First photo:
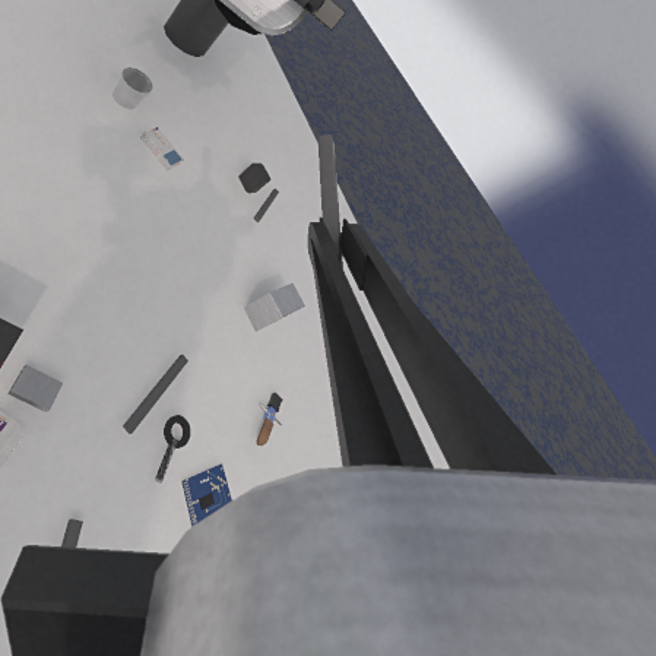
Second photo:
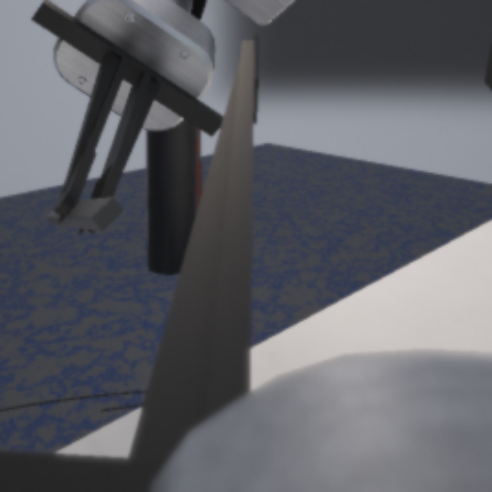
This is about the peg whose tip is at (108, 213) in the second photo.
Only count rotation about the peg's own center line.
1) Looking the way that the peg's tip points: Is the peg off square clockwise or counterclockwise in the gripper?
counterclockwise

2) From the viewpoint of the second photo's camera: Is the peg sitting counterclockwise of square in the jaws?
no

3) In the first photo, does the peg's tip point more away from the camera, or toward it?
away

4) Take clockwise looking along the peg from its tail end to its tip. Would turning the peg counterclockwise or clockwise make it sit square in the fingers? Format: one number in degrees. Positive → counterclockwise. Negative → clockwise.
-18.6
